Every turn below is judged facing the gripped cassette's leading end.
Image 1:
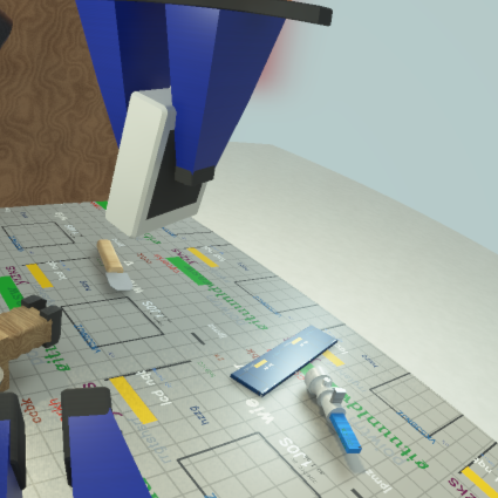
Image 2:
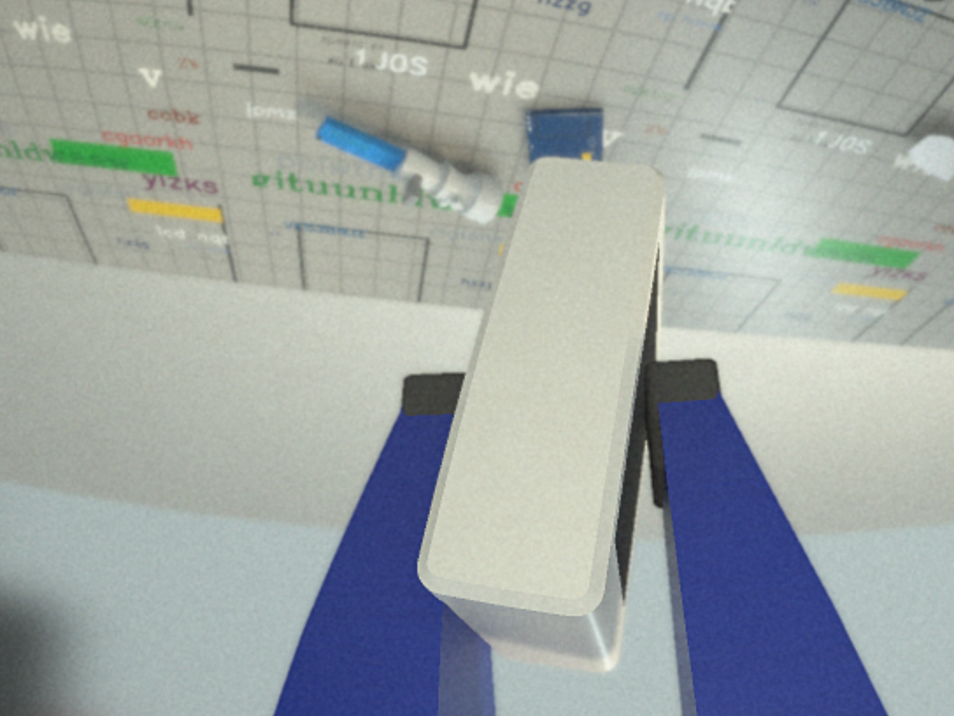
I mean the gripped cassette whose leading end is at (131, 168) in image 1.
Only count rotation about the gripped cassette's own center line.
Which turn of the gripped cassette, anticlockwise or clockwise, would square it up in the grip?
anticlockwise
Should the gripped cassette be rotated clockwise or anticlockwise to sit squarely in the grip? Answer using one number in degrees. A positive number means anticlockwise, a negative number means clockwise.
+12
